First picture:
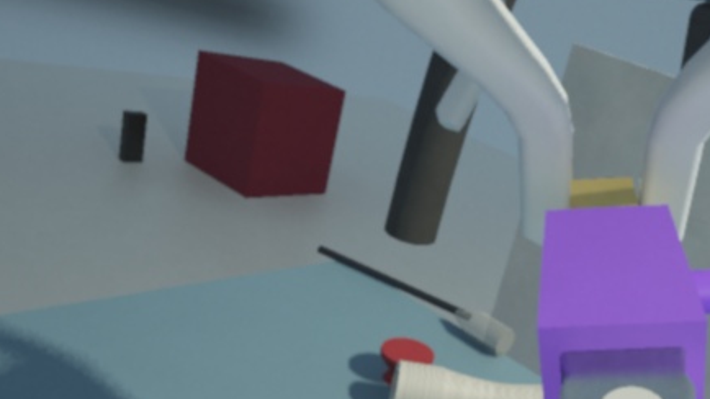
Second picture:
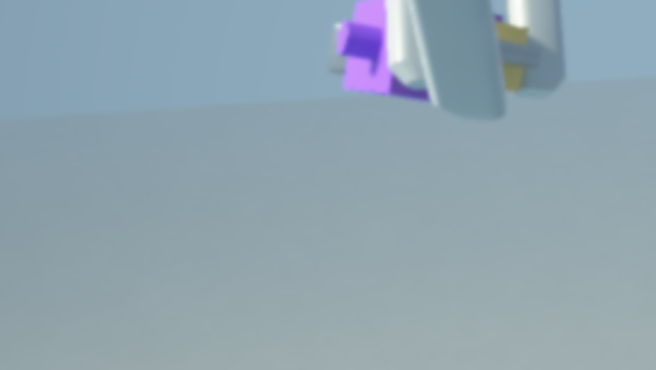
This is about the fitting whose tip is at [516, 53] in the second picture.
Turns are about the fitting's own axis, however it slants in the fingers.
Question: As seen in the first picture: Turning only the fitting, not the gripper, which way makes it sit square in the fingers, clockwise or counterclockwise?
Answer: clockwise
